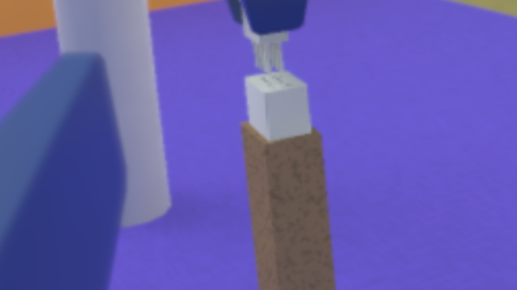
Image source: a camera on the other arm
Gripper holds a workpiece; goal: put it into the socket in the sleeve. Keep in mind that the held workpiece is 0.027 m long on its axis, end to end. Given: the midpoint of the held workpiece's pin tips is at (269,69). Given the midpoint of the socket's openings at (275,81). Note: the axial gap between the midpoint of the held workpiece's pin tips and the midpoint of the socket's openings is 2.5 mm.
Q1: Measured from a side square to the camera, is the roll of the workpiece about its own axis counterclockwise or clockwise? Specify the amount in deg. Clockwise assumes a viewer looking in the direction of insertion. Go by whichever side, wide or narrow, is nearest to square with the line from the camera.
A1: 16° counterclockwise

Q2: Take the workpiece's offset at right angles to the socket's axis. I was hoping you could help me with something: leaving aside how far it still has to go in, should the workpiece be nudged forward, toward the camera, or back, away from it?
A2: forward

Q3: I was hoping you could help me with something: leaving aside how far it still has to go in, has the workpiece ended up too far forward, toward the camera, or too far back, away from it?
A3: back

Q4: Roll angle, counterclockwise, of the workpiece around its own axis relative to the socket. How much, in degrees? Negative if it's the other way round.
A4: 0

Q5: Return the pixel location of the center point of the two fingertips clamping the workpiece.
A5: (268,26)

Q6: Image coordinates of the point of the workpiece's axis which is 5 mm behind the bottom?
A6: (267,51)

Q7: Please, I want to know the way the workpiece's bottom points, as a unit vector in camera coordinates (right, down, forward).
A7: [0.07, 0.97, 0.22]

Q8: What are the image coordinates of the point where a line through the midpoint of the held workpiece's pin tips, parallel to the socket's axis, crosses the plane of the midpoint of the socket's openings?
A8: (270,78)
